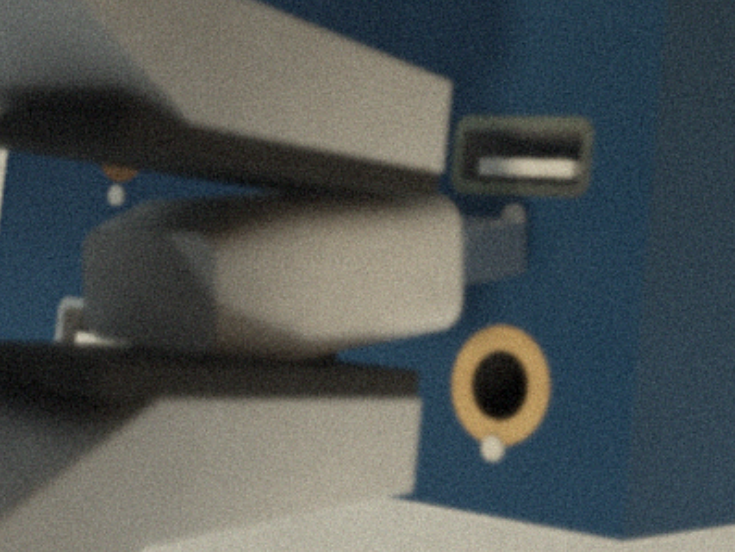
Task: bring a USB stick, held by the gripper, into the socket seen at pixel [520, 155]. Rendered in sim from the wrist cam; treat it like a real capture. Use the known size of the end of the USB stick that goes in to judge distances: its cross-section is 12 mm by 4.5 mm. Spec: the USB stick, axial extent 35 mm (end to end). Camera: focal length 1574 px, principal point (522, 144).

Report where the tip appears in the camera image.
(469, 242)
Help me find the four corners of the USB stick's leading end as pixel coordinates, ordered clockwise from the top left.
(414, 213), (527, 219), (527, 273), (414, 264)
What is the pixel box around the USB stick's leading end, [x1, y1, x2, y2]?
[414, 213, 527, 273]
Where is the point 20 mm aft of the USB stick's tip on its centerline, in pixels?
(306, 265)
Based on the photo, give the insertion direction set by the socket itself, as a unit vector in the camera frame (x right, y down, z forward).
[0.56, 0.13, 0.82]
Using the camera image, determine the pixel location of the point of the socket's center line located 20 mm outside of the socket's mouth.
(368, 122)
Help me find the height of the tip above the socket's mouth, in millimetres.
2 mm
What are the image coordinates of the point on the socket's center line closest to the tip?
(508, 153)
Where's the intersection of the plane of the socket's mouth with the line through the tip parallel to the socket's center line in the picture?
(481, 244)
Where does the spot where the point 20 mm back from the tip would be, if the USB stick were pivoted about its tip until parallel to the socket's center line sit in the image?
(310, 221)
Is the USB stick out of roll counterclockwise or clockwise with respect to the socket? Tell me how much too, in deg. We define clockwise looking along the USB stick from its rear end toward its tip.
0 degrees
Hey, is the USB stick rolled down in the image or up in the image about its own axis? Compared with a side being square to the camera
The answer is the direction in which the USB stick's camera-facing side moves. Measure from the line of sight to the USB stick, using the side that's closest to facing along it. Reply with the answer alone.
Down
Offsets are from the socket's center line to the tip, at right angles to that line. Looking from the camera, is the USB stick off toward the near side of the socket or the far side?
Far side
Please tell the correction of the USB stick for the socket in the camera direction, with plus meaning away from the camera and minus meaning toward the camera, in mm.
-2 mm
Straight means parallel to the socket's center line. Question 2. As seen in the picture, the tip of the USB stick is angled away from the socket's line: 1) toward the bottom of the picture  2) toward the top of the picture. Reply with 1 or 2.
2
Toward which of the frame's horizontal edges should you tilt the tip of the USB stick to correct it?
Toward the bottom edge
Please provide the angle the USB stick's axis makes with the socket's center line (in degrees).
10 degrees
